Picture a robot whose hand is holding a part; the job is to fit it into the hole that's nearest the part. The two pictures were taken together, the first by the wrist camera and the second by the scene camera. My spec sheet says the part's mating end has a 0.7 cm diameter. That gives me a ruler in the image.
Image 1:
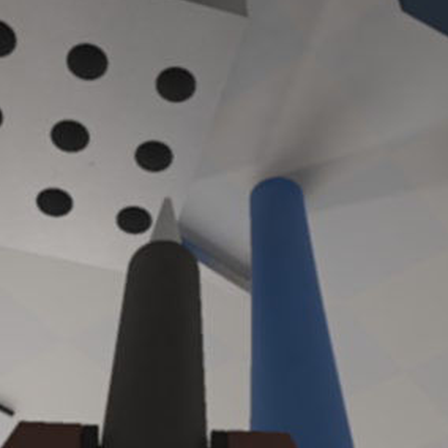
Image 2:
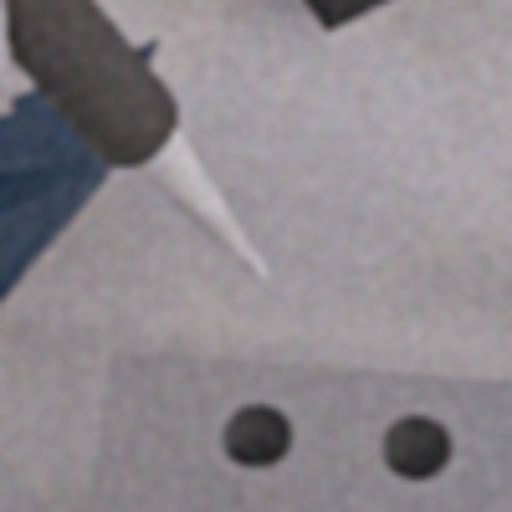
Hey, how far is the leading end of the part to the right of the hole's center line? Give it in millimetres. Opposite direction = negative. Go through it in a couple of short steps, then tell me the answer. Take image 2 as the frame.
Tip at (261, 273), hole at (257, 436)
Gap along the axis ≈ 37.9 mm
Pushed straight in, it lands at (271, 439)
Its miss has a component of 14.0 px to the right
Scale that way ≈ 8.43 px/mm
Offset = 14.0 / 8.43 = 1.7 mm
Answer: 1.7
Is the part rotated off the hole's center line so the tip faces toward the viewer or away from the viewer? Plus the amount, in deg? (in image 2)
1 deg away
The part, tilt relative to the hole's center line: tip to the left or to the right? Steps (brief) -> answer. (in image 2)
Tip at (261, 273)
50 mm back along its center line: (81, 62)
If it were straight, that would be at (244, 25)
The difference has a component of 165.9 px to the left
At about 9.57 px/mm, that's 165.9 / 9.57 = 17.3 mm
Its back end leans asin(17.3 / 50) = 20° that way, so its tip points to the right
Answer: right
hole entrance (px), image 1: (175, 84)
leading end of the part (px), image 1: (167, 200)
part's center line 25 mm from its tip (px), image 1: (165, 247)
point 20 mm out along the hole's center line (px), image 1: (173, 137)
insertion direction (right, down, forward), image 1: [-0.01, -0.66, 0.75]
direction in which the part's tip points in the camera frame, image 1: [-0.03, -0.35, 0.93]
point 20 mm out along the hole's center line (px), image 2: (251, 350)
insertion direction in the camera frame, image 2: [-0.01, 0.67, 0.74]
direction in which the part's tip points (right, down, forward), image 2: [0.34, 0.59, 0.73]
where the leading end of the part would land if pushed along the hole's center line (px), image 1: (172, 91)
